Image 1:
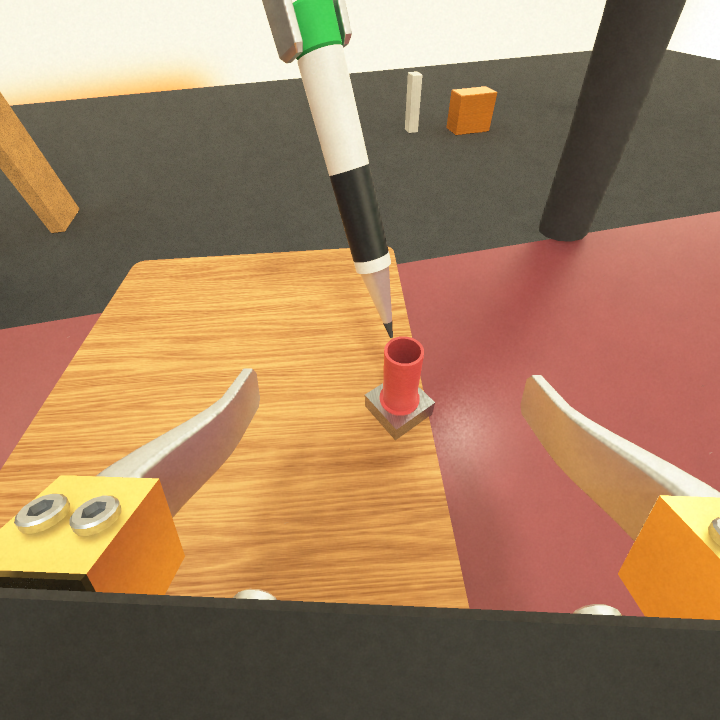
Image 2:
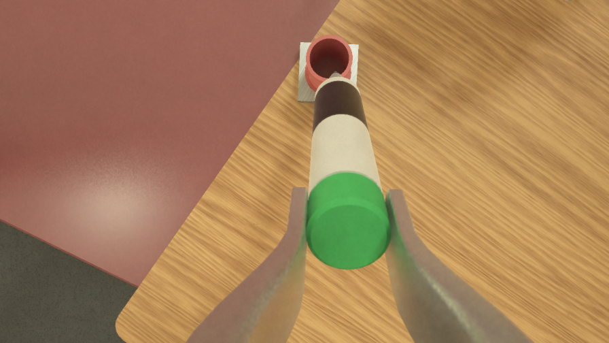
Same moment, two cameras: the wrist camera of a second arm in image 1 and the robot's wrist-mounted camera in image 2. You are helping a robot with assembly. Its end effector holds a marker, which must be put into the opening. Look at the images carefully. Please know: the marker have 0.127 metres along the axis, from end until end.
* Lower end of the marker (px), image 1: (391, 337)
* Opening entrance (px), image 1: (404, 350)
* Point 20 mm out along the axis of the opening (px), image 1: (406, 322)
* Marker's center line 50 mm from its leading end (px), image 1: (367, 241)
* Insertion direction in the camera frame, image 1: [0.03, 0.64, 0.76]
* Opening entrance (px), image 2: (329, 58)
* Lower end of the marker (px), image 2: (335, 73)
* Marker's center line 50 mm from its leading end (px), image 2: (338, 109)
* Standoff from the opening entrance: 6 mm
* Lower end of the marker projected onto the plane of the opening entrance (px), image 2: (335, 75)
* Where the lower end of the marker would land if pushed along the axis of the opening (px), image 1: (391, 345)
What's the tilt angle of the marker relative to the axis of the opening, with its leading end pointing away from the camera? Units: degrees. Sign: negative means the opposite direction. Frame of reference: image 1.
-16
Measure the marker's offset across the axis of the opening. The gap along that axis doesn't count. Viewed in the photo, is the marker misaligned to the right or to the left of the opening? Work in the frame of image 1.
Left
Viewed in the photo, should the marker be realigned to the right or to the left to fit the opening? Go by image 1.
Right
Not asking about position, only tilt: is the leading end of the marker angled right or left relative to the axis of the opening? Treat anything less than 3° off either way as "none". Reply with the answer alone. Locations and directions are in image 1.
Right
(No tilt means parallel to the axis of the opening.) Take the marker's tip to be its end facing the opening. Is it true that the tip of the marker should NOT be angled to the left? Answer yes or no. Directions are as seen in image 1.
no
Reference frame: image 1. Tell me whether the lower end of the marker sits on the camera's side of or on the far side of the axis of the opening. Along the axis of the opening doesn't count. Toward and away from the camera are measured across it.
Far side
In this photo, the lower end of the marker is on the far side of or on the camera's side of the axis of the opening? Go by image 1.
Far side
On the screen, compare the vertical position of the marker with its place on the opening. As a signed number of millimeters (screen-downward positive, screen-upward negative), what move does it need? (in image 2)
-7 mm
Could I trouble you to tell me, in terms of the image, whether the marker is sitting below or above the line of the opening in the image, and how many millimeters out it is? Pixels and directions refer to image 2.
Below, 7 mm
